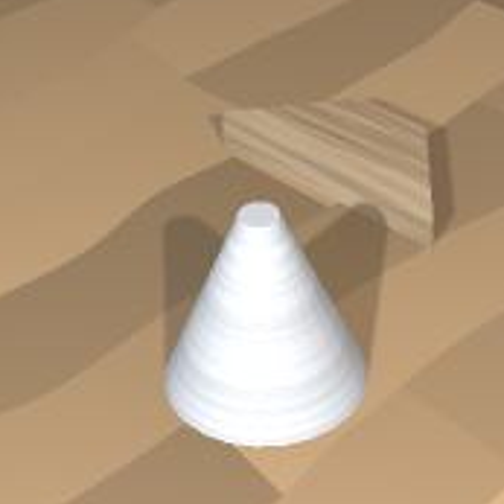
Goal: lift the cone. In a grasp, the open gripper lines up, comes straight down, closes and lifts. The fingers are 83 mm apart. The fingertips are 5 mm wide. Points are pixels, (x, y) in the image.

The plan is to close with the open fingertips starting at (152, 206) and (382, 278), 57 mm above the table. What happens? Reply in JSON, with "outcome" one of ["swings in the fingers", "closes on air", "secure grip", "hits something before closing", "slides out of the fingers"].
{"outcome": "secure grip"}
